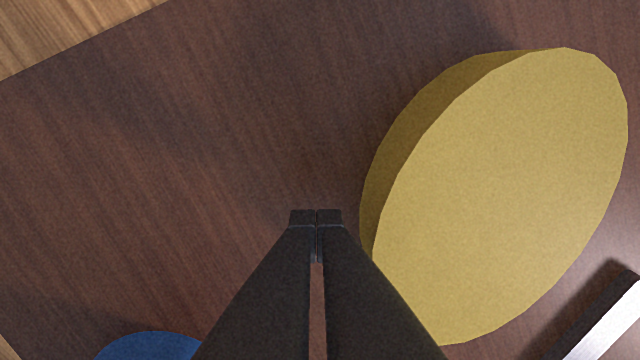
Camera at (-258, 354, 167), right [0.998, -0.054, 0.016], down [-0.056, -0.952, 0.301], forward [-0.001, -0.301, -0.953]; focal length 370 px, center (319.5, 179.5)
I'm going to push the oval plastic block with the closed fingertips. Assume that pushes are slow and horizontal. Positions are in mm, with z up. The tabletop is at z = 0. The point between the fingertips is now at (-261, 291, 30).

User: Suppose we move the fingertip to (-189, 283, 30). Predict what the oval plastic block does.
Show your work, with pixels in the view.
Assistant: The push goes from (316, 226) to (493, 232).
In the view, it goes mostly right.
The center of mass is at (469, 195). Projected to the push's height, it's at (478, 203).
The push's line passes below the center of mass.
Pushing right, below the center of mass, turns it counterclockwise.
Answer: It slides, and turns counterclockwise by about 30° (seen from above).

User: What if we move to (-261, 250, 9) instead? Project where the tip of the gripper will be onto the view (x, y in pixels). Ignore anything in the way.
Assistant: (320, 283)
